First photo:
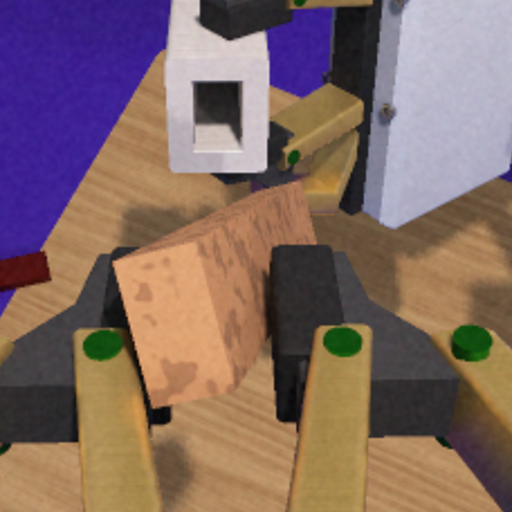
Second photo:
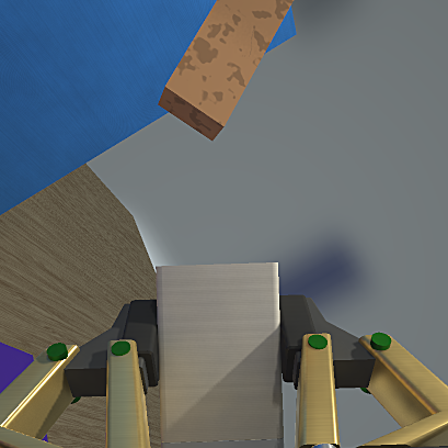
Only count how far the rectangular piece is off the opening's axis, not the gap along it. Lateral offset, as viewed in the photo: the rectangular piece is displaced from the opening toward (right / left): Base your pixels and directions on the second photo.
Left
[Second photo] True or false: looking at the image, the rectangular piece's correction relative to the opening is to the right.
True
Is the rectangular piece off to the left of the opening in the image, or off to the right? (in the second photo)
It's off to the left.
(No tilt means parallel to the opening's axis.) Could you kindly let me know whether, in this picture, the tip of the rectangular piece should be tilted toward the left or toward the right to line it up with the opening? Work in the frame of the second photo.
The tip should be tilted toward the right.
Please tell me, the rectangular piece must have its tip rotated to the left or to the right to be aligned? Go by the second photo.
To the right.
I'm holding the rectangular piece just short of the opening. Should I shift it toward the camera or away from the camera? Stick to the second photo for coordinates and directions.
I should shift it away from the camera.
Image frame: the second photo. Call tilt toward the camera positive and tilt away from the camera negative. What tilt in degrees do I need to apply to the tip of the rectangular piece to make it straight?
-13°
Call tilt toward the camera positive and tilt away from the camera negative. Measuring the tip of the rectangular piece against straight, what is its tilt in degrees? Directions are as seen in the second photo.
+13°
